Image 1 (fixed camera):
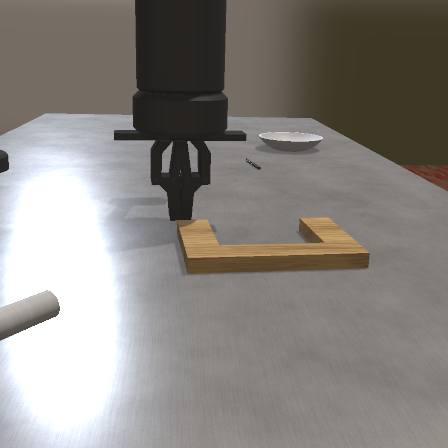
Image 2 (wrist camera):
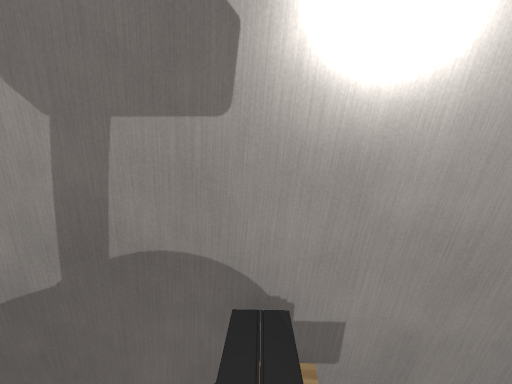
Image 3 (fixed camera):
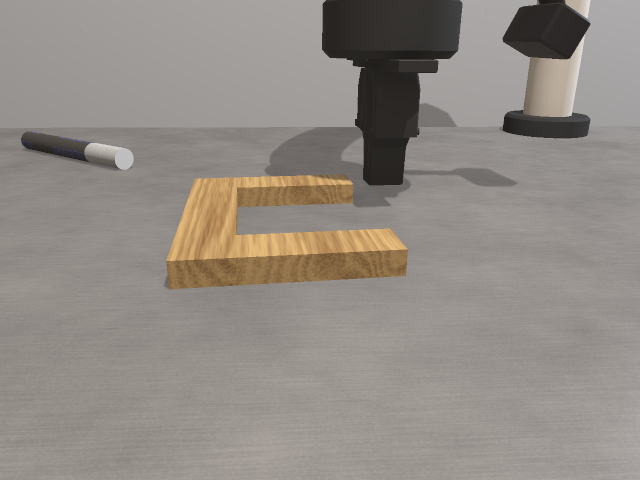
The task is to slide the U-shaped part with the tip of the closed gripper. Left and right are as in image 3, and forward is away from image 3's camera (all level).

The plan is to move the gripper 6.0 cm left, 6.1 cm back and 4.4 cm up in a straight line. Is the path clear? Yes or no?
Yes
